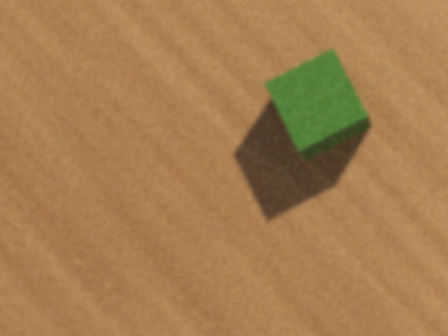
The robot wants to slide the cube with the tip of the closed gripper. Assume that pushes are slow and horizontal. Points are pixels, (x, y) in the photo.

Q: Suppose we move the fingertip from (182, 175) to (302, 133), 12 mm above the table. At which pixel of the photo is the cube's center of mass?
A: (319, 105)

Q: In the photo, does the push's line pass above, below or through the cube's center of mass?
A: Below it

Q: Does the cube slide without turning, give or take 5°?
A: No
